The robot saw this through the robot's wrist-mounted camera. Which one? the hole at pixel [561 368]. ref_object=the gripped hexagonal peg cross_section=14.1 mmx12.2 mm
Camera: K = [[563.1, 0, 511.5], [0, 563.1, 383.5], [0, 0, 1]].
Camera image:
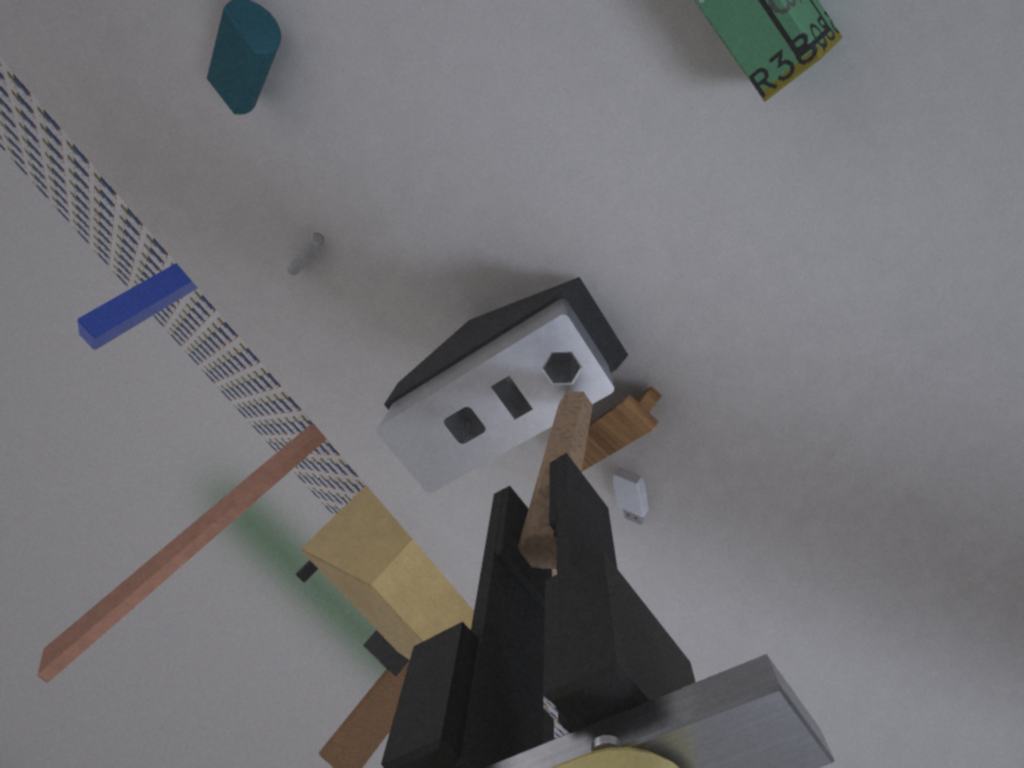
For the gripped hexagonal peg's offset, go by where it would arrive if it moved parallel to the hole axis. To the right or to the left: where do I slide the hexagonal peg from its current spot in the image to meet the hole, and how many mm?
To the left, 4.7 mm
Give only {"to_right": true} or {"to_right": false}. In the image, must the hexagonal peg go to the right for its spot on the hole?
{"to_right": false}
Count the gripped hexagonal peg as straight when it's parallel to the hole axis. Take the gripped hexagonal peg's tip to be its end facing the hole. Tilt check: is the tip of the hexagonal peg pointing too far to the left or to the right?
right
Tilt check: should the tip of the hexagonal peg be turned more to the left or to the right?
left
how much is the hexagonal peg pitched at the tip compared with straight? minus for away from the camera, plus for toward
+2°
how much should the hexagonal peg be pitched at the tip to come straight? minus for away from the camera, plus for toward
-2°
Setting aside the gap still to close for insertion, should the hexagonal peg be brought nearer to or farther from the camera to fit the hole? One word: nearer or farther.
nearer
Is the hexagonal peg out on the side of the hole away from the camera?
Yes
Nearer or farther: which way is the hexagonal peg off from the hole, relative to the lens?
Farther
